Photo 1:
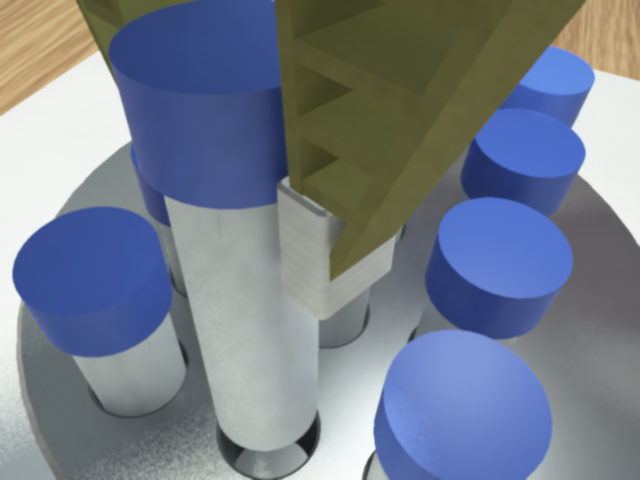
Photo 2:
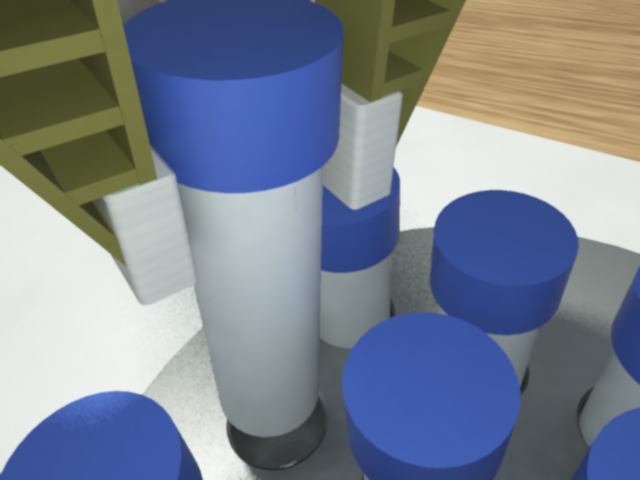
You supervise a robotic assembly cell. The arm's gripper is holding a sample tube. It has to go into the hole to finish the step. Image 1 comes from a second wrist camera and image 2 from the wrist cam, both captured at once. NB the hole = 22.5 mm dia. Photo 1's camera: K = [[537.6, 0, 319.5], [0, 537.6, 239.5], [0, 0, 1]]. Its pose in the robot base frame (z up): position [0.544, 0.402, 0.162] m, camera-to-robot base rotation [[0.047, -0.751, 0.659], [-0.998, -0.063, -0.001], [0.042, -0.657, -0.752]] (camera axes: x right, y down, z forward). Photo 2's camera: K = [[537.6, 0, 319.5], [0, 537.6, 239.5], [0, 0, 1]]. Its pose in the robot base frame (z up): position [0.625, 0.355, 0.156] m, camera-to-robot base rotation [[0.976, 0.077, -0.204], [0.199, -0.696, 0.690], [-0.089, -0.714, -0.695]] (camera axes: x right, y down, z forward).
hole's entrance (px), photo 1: (268, 426)
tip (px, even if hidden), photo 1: (267, 404)
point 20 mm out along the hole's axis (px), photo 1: (266, 387)
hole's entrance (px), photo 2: (277, 418)
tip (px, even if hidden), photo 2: (269, 392)
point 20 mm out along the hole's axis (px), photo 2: (263, 372)
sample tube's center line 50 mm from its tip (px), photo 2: (252, 219)
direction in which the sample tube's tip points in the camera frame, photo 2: [-0.01, 0.73, 0.69]
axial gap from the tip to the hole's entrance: 12.0 mm
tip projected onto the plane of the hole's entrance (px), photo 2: (277, 418)
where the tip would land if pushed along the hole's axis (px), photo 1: (268, 426)
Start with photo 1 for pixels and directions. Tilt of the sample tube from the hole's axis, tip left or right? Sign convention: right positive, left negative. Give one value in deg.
1
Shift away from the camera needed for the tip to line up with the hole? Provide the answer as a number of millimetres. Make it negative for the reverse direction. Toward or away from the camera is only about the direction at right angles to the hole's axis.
0.0
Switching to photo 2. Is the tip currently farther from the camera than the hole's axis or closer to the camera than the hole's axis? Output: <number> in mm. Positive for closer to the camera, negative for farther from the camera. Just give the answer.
0.0
